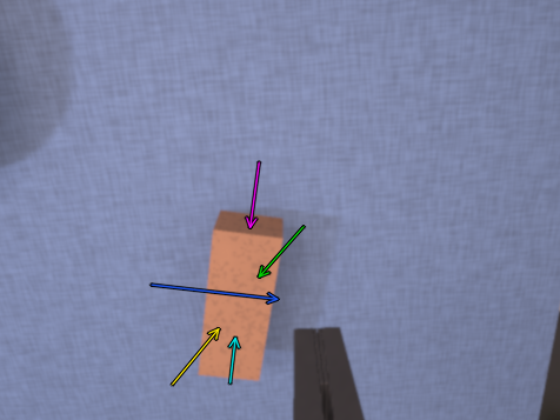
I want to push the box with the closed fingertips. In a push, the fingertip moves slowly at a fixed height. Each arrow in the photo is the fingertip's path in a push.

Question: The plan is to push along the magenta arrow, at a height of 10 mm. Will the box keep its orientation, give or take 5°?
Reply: Yes.
